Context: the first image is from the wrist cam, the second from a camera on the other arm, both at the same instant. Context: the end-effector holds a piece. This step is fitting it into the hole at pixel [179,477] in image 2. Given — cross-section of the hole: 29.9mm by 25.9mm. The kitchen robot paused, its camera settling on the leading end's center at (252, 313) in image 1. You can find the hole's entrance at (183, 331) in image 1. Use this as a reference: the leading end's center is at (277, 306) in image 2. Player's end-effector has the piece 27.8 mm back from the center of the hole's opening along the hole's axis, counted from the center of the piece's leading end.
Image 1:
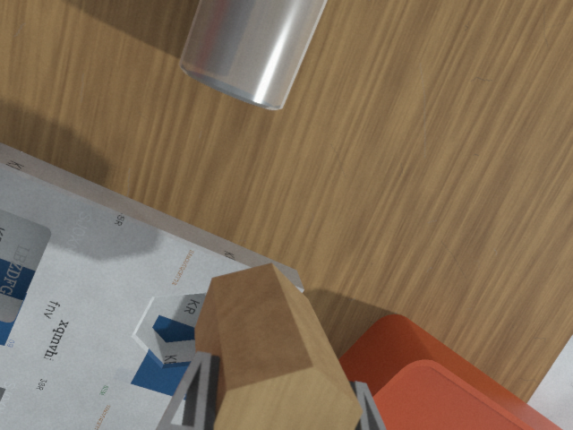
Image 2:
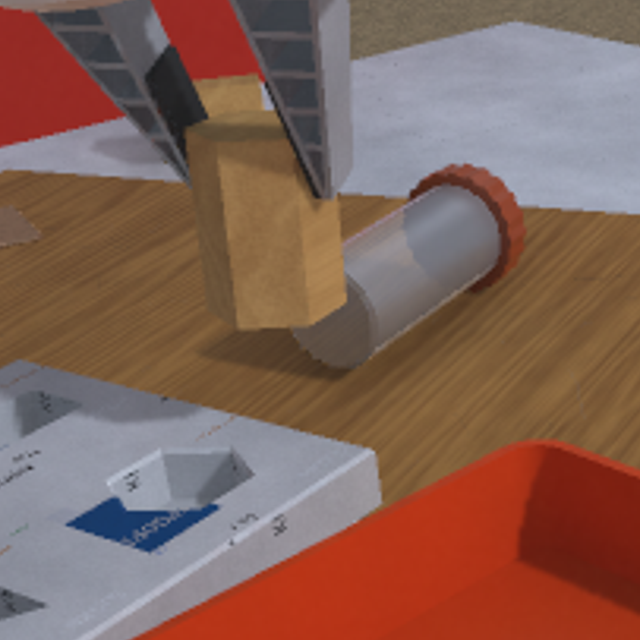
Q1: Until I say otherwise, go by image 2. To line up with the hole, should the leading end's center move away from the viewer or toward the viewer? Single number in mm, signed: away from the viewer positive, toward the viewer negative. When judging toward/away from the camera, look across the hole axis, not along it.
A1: -16.7
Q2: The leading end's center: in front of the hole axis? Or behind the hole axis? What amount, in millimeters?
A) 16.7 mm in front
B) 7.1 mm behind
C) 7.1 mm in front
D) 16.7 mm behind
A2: D
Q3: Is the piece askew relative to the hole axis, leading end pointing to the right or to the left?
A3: Left
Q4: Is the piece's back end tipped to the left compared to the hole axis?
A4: No
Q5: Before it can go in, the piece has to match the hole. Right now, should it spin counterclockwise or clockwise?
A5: clockwise
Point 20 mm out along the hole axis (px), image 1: (180, 375)
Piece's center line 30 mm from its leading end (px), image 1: (274, 399)
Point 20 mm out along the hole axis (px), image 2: (161, 390)
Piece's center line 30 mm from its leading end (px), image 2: (262, 166)
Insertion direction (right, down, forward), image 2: [0.07, 0.87, 0.50]
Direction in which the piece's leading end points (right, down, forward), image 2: [0.02, 0.88, 0.47]
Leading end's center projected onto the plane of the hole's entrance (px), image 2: (296, 424)
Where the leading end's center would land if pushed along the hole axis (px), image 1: (242, 261)
